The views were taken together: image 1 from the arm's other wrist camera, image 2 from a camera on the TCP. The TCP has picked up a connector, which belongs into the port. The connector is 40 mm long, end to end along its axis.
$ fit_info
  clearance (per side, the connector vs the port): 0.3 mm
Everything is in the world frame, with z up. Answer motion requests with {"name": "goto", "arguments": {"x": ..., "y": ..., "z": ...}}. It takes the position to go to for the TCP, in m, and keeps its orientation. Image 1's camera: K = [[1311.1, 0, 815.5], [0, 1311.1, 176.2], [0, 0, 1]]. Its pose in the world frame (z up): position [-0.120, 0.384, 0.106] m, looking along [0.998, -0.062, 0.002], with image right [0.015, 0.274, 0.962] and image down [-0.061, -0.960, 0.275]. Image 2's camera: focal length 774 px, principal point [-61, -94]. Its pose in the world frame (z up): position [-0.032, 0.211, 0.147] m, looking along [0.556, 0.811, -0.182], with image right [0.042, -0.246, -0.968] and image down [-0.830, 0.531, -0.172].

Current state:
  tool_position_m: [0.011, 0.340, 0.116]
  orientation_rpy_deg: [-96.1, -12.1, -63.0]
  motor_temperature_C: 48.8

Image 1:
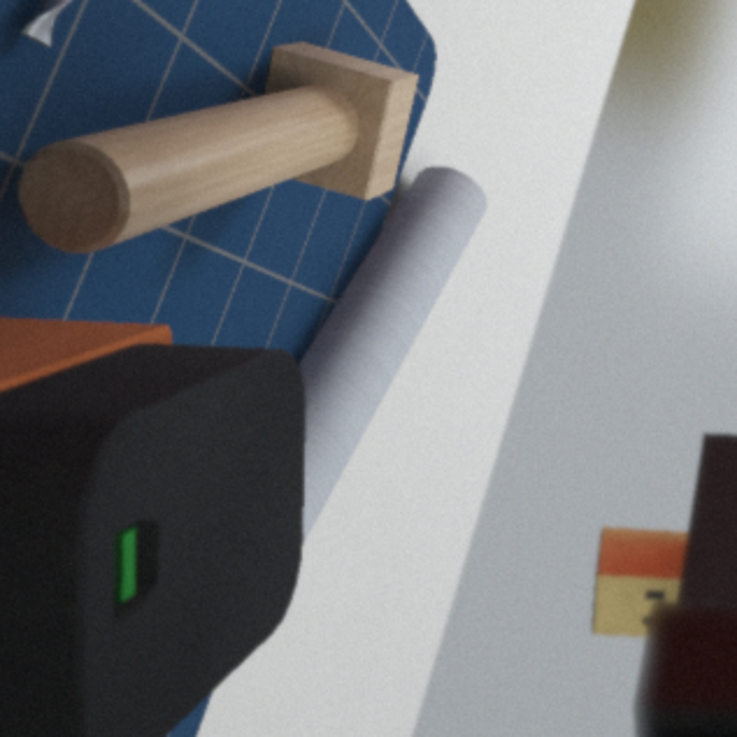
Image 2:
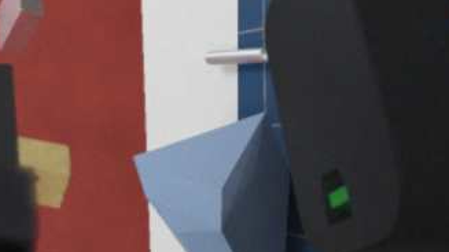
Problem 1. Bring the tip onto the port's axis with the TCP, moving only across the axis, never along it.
{"name": "goto", "arguments": {"x": 0.009, "y": 0.340, "z": 0.116}}
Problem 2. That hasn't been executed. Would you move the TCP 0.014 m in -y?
{"name": "goto", "arguments": {"x": 0.011, "y": 0.326, "z": 0.116}}
